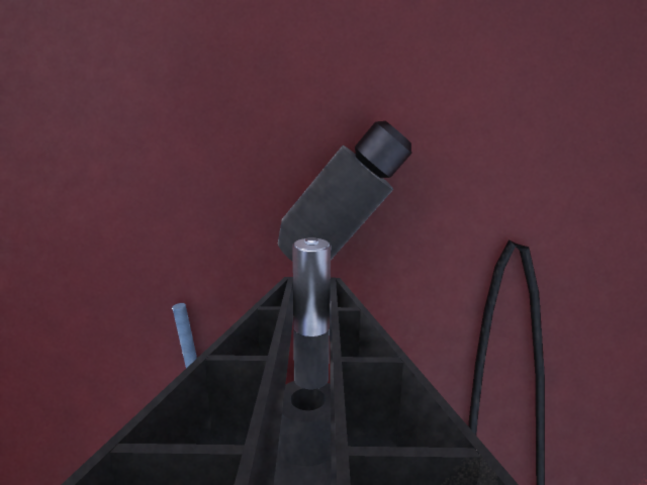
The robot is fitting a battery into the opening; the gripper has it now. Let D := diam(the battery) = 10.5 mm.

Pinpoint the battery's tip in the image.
[311, 379]
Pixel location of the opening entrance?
[308, 398]
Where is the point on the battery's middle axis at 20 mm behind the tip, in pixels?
[311, 321]
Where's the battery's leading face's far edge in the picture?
[311, 369]
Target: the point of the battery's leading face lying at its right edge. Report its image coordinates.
[327, 379]
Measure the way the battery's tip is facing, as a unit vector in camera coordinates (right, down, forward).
[-0.01, 0.95, 0.32]
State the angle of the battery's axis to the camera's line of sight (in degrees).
54
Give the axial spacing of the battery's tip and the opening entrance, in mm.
7.7
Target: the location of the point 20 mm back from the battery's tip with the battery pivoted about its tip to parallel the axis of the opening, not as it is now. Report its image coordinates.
[311, 321]
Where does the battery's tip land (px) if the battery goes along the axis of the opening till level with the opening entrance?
[311, 400]
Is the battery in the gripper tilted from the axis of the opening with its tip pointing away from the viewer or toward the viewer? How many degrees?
0 degrees
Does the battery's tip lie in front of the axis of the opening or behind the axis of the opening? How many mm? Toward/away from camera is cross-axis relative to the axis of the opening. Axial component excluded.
0.9 mm in front
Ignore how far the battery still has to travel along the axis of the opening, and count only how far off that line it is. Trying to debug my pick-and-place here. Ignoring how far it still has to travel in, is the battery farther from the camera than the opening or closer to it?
Closer
